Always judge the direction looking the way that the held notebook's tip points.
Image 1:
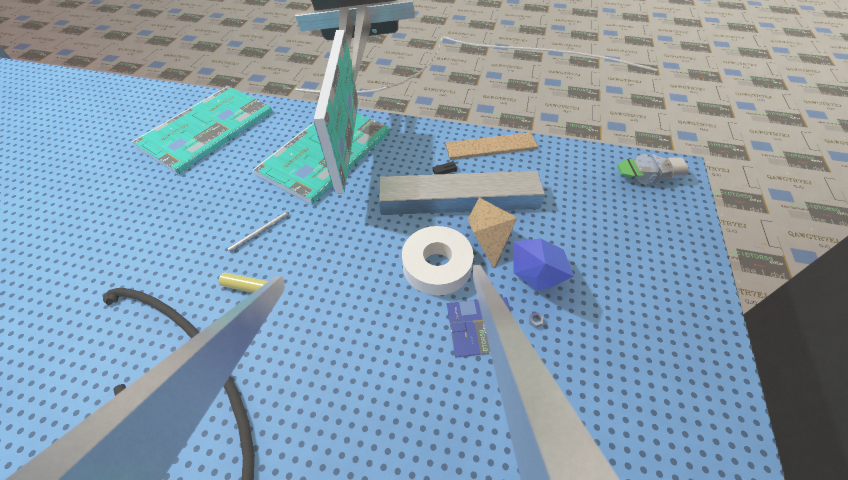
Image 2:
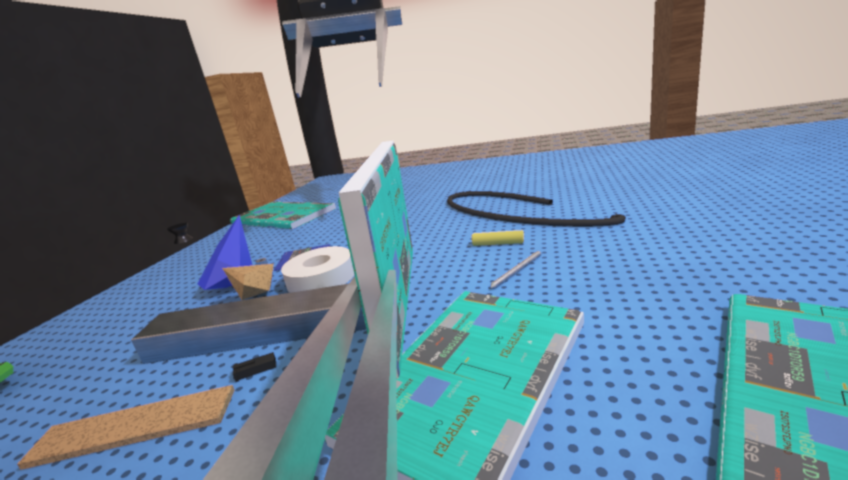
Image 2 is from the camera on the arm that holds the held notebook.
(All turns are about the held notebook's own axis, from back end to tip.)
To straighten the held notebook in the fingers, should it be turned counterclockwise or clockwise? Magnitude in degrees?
5° clockwise
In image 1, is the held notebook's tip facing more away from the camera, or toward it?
Toward
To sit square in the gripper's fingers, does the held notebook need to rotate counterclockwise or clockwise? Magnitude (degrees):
5° clockwise
